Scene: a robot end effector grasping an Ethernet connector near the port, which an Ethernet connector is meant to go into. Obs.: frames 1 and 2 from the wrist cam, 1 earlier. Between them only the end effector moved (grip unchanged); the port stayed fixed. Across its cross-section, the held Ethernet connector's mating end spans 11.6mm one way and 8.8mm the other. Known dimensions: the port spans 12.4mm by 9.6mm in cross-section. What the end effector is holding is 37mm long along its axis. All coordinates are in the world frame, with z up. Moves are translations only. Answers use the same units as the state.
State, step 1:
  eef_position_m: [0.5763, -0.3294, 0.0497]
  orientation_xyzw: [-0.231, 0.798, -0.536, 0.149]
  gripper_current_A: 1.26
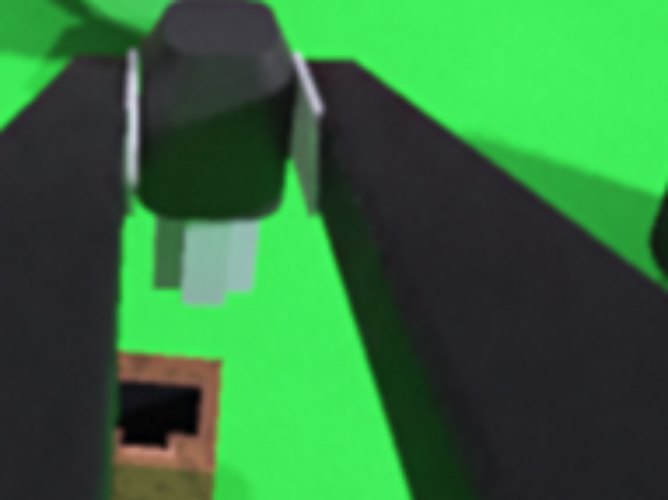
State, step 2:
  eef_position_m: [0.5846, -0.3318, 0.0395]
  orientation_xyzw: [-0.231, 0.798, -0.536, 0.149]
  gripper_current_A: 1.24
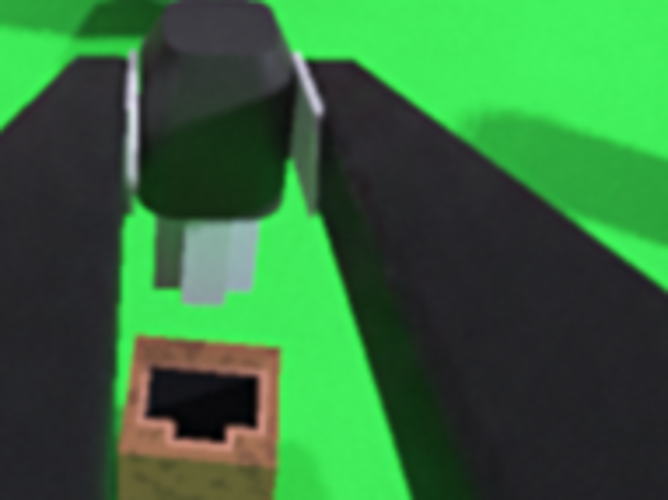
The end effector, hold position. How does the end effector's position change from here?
[0.0000, 0.0000, 0.0000]
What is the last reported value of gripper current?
1.24 A
